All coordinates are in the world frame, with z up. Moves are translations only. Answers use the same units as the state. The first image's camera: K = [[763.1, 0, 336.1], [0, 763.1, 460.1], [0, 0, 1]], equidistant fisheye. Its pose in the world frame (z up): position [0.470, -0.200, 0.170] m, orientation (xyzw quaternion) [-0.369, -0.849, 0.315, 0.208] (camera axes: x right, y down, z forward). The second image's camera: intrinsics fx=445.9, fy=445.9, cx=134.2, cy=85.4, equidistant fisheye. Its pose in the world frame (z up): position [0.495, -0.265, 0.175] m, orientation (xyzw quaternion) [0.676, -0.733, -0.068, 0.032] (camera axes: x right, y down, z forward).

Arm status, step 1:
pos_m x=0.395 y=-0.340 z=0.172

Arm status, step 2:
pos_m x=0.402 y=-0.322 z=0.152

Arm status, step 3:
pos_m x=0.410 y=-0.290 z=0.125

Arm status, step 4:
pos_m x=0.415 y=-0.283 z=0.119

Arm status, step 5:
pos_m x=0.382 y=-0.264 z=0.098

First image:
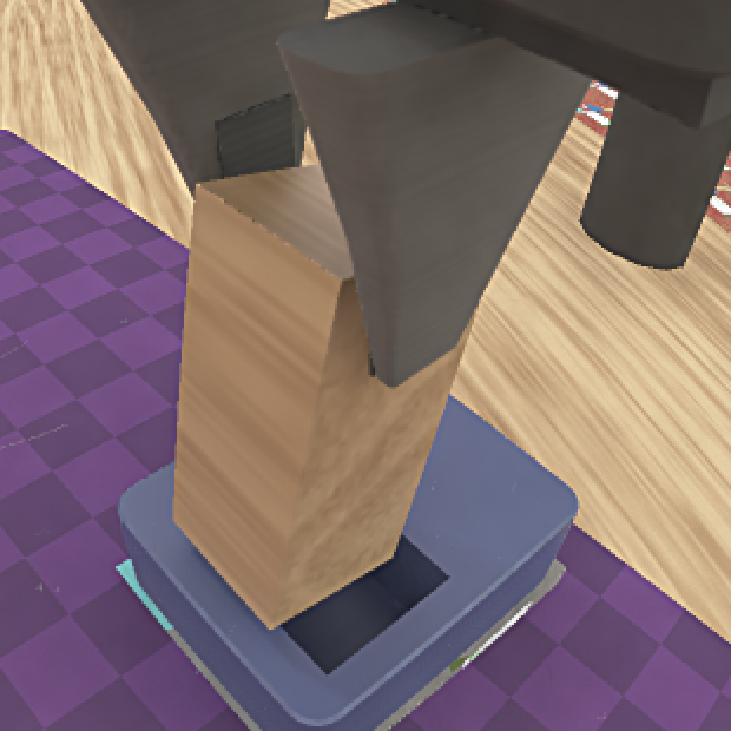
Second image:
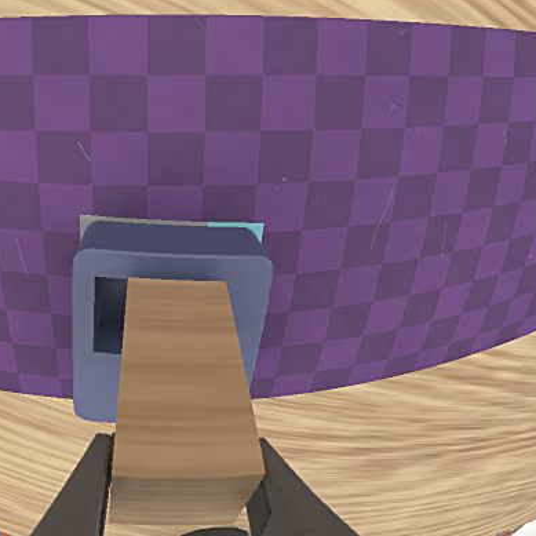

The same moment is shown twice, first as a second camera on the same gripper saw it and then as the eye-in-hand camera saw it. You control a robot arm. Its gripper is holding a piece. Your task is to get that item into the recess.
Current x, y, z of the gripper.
x=0.382 y=-0.264 z=0.098
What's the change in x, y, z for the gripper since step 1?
x=-0.013 y=0.076 z=-0.074
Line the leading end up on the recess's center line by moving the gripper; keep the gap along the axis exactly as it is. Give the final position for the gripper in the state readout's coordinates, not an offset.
x=0.378 y=-0.252 z=0.098
